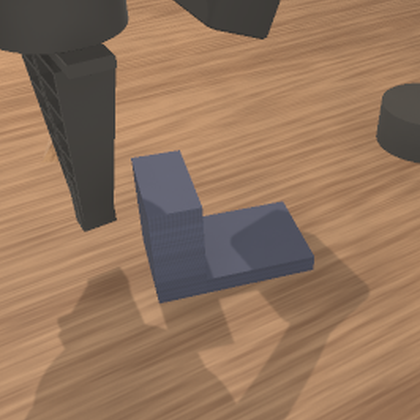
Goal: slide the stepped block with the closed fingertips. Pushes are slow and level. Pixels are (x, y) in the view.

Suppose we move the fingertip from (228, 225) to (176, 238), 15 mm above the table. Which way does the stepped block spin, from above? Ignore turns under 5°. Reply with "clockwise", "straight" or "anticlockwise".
anticlockwise
